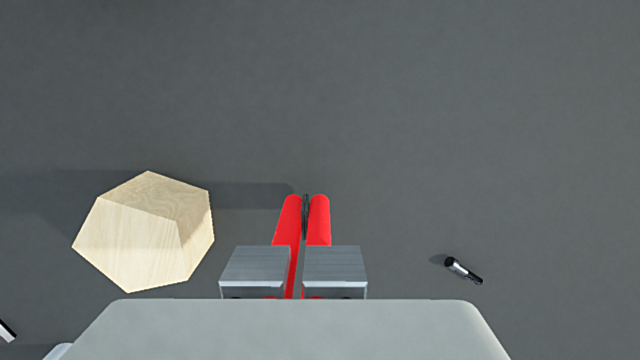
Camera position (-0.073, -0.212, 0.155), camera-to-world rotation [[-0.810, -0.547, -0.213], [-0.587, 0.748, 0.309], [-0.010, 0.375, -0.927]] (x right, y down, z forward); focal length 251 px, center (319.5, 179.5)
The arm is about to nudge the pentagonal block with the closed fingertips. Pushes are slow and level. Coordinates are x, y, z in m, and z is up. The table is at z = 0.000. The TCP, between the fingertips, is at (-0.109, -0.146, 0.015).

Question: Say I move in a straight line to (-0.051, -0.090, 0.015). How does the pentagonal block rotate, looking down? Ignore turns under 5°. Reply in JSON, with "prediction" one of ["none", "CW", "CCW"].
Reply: {"prediction": "none"}

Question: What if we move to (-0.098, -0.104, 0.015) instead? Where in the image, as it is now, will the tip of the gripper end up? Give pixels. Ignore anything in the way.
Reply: (257, 243)

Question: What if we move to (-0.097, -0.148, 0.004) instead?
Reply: (294, 187)
